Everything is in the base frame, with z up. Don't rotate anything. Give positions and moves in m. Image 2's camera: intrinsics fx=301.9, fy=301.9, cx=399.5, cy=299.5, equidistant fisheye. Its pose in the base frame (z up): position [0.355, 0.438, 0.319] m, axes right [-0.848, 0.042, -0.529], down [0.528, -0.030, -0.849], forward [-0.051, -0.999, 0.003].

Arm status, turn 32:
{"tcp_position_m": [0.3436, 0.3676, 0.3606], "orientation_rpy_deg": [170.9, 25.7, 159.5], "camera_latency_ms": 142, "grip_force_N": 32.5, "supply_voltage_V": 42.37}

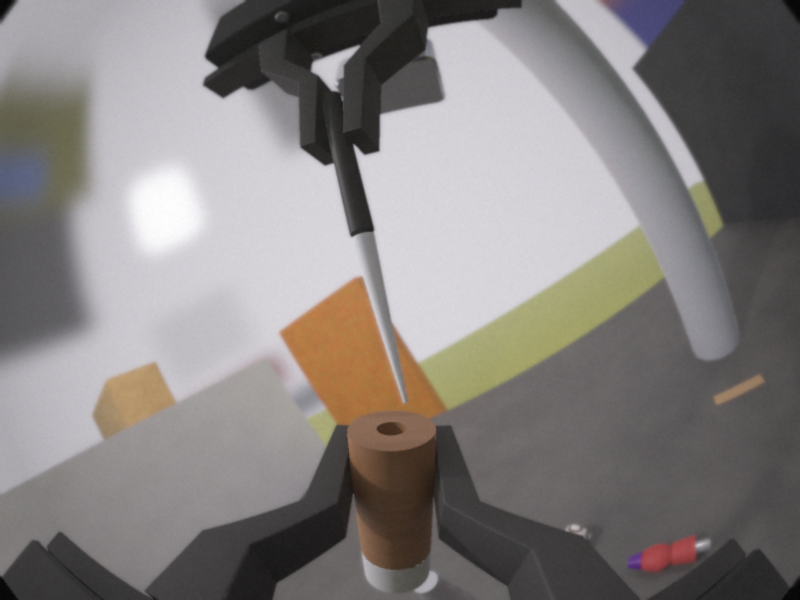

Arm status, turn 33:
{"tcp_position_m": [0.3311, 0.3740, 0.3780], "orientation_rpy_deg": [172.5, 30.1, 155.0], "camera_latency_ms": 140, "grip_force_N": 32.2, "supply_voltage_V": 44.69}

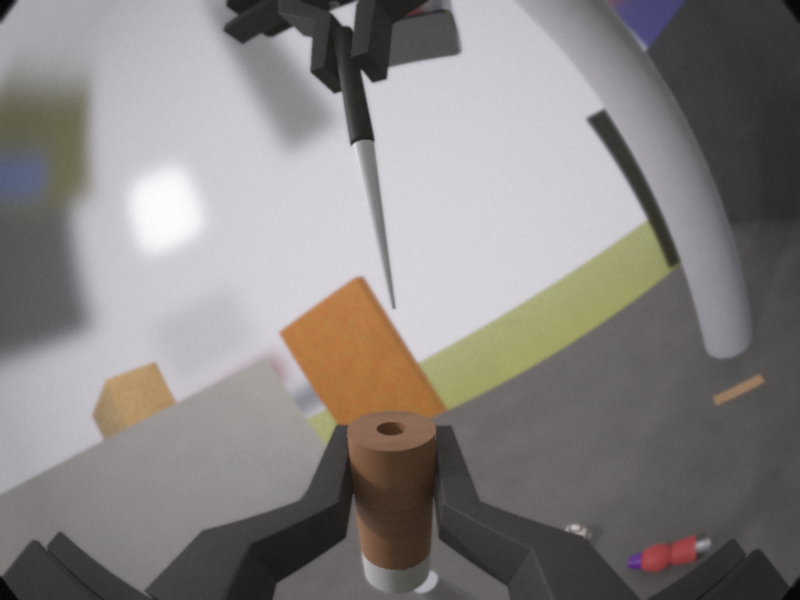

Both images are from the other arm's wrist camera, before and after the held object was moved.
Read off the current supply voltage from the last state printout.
44.69 V

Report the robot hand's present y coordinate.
0.3740 m

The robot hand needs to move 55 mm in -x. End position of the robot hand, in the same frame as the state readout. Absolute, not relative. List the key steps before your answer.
Now at [0.3311, 0.3740, 0.3780]
Move by [-0.0550, 0.0000, 0.0000]
x: 0.3311 - 0.0550 = 0.2761
y: 0.3740 + 0.0000 = 0.3740
z: 0.3780 + 0.0000 = 0.3780
Final answer: [0.2761, 0.3740, 0.3780]
